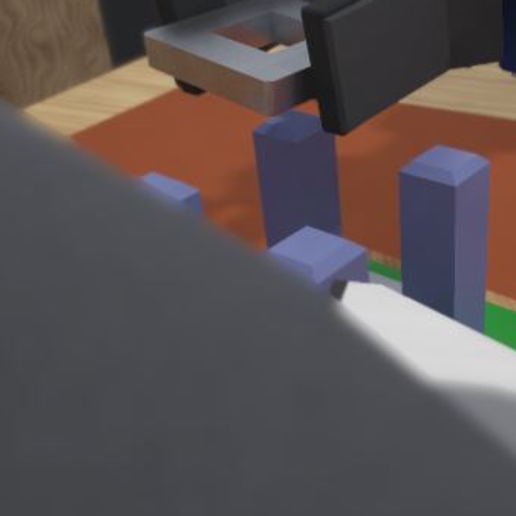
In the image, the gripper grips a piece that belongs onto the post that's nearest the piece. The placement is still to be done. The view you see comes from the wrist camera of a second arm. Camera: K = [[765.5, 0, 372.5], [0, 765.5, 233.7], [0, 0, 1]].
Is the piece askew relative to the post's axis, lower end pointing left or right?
Left
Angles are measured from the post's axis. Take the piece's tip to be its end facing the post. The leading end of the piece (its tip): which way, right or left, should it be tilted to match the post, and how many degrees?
Right, 3°
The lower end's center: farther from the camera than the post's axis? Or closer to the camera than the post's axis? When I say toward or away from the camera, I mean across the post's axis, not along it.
Closer
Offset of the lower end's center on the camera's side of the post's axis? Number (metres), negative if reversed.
0.0027
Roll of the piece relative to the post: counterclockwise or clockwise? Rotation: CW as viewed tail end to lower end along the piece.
Clockwise
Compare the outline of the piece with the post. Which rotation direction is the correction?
Counterclockwise
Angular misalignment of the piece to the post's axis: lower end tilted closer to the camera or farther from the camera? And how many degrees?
Farther, 5 degrees
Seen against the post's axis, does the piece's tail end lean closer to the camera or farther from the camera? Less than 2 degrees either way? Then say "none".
Closer
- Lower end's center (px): (273, 63)
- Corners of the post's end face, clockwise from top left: (263, 122), (291, 109), (321, 116), (294, 130)
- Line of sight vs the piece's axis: 68 degrees
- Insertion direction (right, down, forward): [0.04, 0.87, 0.49]
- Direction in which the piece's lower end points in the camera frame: [-0.02, 0.82, 0.57]
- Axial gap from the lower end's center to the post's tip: 0.0144 m
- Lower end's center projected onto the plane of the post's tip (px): (279, 124)
